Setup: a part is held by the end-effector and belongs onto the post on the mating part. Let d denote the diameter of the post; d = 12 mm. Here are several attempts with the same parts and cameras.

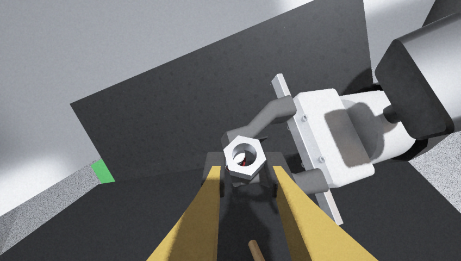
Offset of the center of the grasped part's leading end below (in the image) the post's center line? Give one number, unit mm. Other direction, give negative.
5
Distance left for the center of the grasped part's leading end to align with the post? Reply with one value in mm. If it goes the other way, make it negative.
5
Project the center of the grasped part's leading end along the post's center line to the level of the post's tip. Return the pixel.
(243, 162)
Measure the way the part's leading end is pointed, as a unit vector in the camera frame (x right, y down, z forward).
[0.06, 0.47, 0.88]

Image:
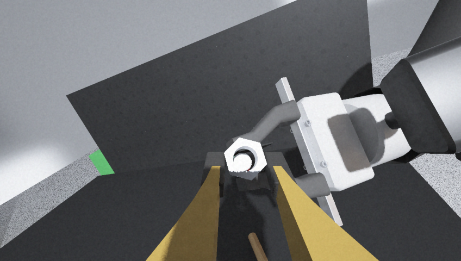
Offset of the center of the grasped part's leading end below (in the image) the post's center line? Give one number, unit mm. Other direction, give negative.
0
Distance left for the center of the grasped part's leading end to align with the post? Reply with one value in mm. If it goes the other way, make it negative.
0
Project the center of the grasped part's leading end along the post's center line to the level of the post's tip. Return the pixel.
(242, 161)
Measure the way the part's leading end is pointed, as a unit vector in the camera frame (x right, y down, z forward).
[0.00, 0.24, 0.97]

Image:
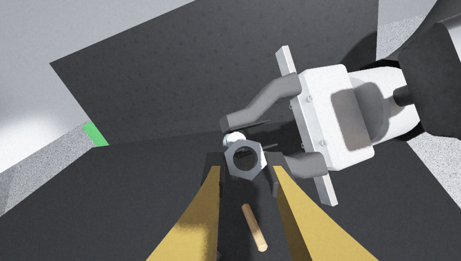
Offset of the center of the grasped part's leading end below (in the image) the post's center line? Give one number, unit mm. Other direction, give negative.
10
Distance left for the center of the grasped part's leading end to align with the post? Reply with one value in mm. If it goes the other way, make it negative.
4
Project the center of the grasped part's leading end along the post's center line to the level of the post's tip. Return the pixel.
(243, 159)
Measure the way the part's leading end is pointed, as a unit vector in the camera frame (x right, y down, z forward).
[0.00, 0.24, 0.97]

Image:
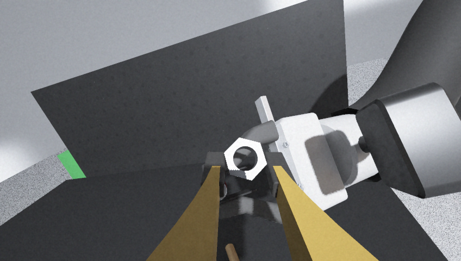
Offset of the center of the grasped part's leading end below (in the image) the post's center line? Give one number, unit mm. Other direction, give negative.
-17
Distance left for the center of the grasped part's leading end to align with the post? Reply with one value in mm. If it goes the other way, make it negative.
14
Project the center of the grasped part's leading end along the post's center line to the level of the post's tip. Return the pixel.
(240, 161)
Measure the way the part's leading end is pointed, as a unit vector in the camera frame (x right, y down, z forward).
[0.00, 0.24, 0.97]

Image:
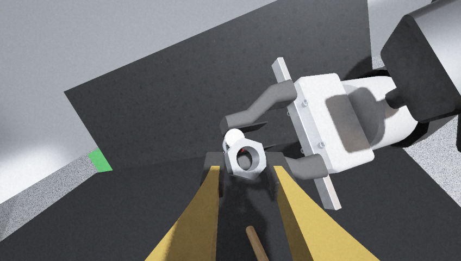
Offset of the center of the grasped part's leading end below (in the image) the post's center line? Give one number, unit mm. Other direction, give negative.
13
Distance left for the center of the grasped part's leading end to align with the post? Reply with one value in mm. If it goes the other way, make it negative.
4
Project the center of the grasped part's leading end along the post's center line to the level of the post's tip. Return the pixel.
(241, 160)
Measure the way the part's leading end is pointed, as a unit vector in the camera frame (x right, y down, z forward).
[-0.26, 0.24, 0.94]
